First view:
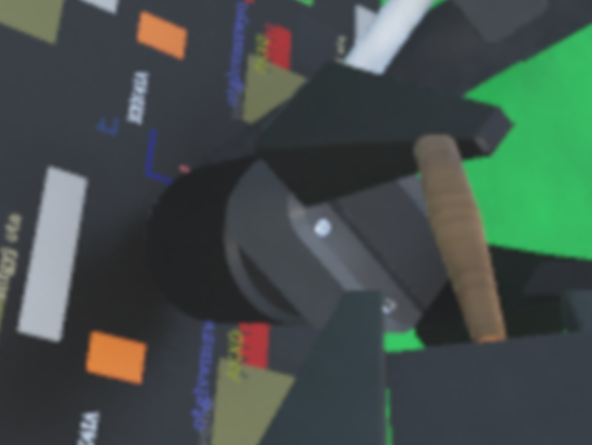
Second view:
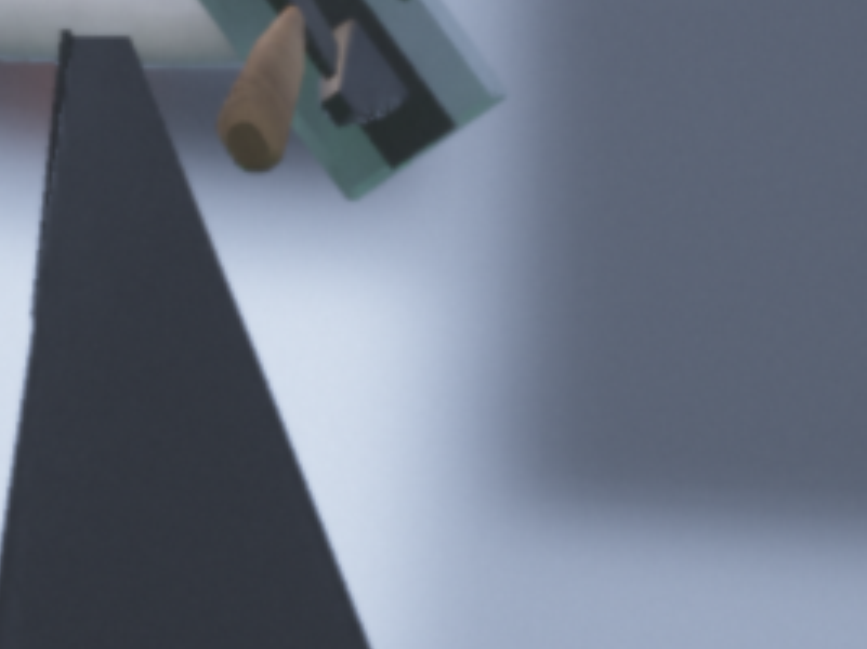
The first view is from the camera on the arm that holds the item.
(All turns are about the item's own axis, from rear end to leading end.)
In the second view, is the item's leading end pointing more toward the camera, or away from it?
Toward
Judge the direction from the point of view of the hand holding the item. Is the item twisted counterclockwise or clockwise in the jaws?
Counterclockwise
